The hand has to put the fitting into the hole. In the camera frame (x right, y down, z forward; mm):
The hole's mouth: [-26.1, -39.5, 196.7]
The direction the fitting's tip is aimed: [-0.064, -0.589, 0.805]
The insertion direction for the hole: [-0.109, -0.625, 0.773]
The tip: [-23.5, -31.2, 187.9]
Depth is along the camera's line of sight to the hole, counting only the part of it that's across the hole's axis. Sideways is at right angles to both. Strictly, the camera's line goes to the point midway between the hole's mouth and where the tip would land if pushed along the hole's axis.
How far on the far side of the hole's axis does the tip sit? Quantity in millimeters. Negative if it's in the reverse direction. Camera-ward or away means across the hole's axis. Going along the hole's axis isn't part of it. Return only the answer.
+0.8
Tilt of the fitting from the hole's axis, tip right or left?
right
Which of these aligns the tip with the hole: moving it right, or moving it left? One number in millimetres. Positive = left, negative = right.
+1.3
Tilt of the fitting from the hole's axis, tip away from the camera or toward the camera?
away
